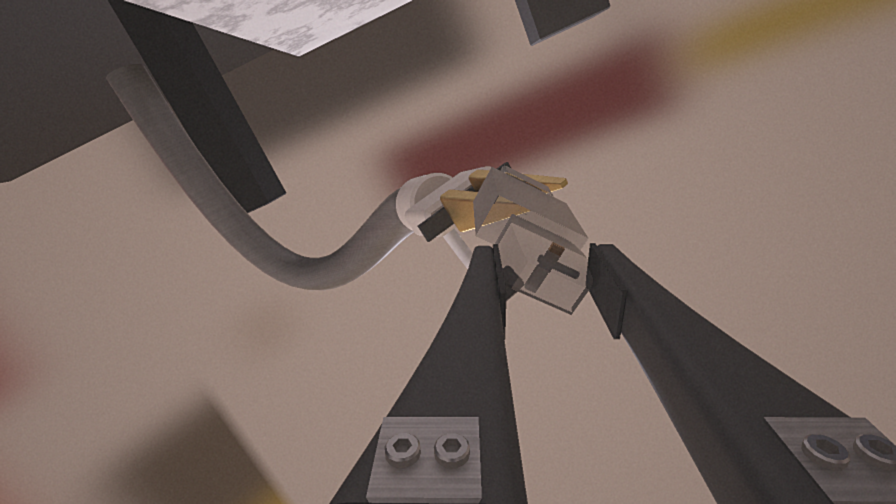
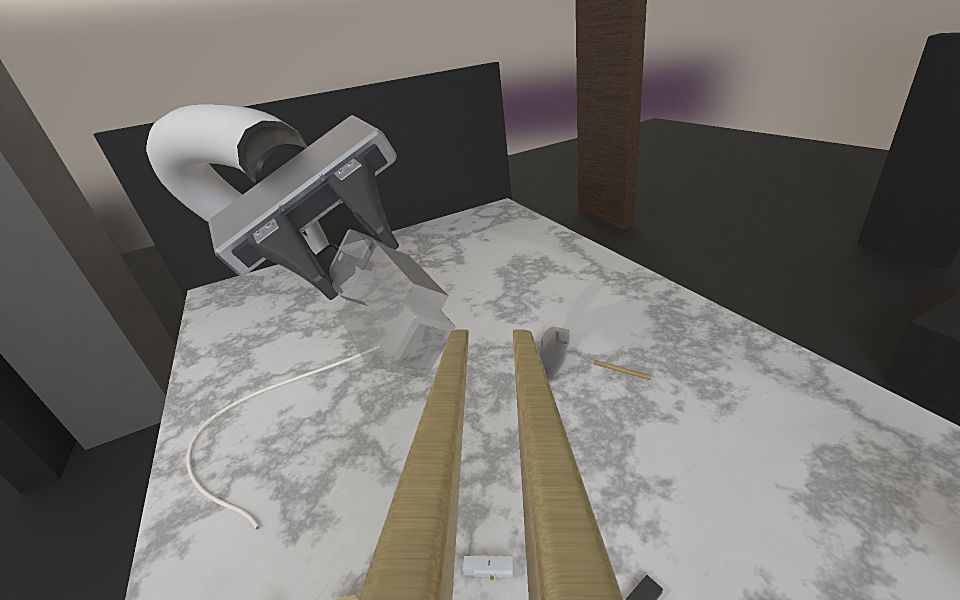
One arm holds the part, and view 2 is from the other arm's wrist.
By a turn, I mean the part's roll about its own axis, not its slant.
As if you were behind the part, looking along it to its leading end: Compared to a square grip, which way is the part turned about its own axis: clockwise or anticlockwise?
Clockwise
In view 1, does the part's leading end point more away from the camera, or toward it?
Away
